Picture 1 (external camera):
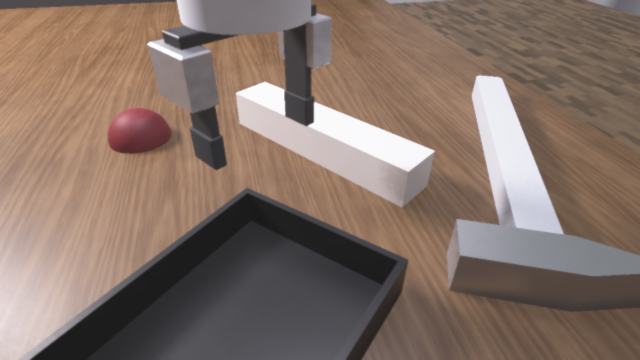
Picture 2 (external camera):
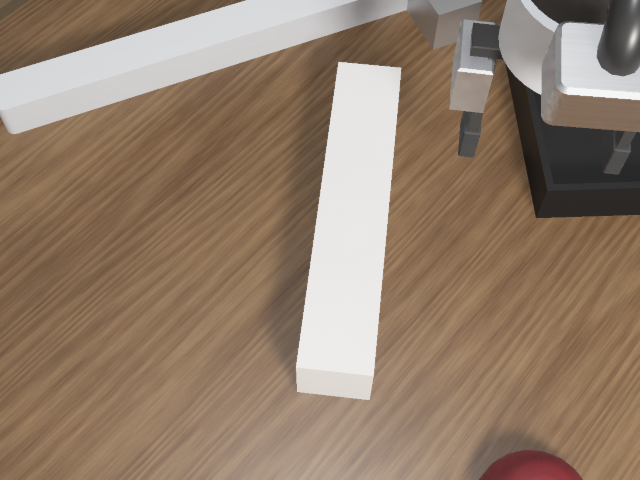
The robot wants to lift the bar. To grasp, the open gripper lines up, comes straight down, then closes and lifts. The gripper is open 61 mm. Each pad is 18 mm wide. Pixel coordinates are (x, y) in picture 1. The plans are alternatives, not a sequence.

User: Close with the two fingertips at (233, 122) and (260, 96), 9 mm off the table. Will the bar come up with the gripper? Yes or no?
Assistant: No

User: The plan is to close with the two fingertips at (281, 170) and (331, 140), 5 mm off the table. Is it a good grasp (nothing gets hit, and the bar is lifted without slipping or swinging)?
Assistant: No.

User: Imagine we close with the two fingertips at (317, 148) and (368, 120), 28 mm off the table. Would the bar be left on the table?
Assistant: No
